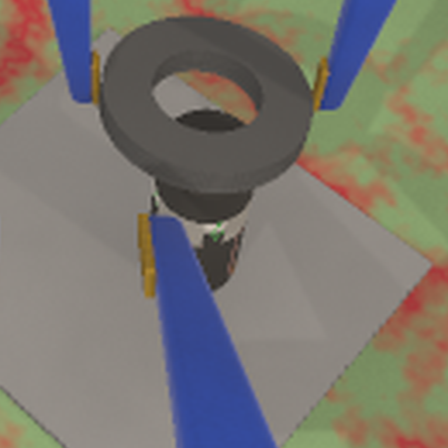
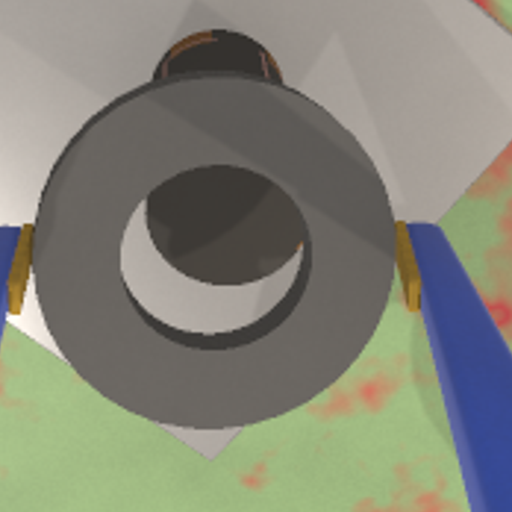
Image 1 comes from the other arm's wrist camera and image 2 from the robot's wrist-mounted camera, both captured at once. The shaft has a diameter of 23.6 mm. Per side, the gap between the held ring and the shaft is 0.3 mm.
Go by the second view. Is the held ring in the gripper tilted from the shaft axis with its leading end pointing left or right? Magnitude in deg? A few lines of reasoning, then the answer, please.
Leading end at (211, 245)
10 mm back along its center line: (219, 265)
If it were straight, that would be at (213, 278)
The difference has a component of 7.5 px right
At about 8.1 px/mm, that's 7.5 / 8.1 = 0.9 mm
Its tail end leans asin(0.9 / 10) = 5° that way, so its leading end points left
Final answer: 5° left
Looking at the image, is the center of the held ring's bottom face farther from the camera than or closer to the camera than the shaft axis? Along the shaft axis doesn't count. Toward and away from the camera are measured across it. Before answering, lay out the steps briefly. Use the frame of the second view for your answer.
The second view: leading end at (211, 245), shaft at (228, 210)
The first view: leading end at (202, 111), shaft at (209, 152)
Let g be the gap along the axis, d the offset away from the second view's camera, and s the offset to the right in the second view
s ≈ -2.8 mm
In the second view it looks 4.3 mm out along the axis: 0.39 g + 0.92 d + 0.02 s = 4.3
In the first view it looks 8.6 mm out along the axis: 0.52 g - 0.83 d + 0.2 s = 8.6
Solving: g = 15.0 mm, d = -1.6 mm
Final answer: closer
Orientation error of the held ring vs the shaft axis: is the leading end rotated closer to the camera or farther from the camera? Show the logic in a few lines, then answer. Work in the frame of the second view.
Leading end at (211, 245)
10 mm back along its center line: (219, 265)
If it were straight, that would be at (213, 278)
The difference has a component of 11.6 px closer to the camera
At about 7.27 px/mm, that's 11.6 / 7.27 = 1.6 mm
Its tail end leans asin(1.6 / 10) = 9° that way, so its leading end points farther from the camera
Final answer: farther
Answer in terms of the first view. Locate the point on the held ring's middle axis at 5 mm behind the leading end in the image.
(206, 95)
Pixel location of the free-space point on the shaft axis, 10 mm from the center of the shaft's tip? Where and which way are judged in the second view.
(231, 239)
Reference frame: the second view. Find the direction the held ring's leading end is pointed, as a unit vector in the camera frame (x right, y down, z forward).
[-0.08, -0.10, 0.99]
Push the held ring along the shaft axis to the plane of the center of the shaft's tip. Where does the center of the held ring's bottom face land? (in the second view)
(208, 201)
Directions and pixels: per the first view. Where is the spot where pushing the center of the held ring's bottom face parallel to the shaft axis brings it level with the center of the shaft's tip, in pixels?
(196, 146)
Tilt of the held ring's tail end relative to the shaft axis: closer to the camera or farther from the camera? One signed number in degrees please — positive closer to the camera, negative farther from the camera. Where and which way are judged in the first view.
-10
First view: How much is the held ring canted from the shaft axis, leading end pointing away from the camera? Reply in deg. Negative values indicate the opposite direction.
-10
